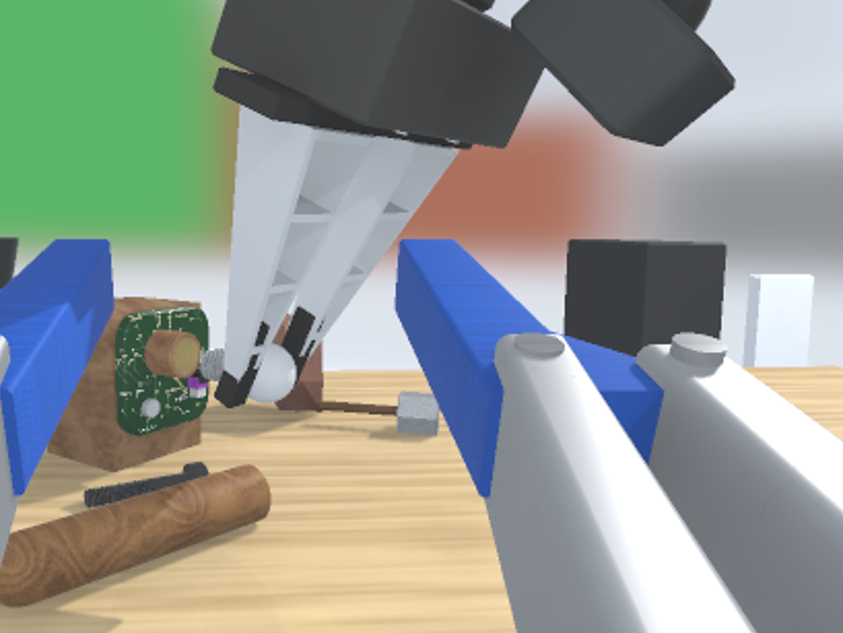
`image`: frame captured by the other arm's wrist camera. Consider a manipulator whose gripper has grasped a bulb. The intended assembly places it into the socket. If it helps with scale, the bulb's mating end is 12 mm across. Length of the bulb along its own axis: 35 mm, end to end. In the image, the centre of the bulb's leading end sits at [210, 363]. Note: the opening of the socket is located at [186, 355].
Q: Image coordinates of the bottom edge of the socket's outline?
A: [183, 373]
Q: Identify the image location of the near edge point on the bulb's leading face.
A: [200, 362]
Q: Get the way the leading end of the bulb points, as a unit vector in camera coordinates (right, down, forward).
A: [-0.79, -0.07, 0.61]
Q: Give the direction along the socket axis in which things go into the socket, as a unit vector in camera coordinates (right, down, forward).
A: [-0.79, -0.07, 0.61]
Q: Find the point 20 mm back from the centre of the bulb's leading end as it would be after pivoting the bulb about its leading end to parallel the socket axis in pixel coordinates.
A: [254, 370]
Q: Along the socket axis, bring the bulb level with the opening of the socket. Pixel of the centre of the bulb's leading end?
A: [187, 360]
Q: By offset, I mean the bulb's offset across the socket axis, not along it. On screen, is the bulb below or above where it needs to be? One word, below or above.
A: below
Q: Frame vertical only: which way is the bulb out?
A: Toward the bottom
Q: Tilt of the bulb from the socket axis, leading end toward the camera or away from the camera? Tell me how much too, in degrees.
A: 0°
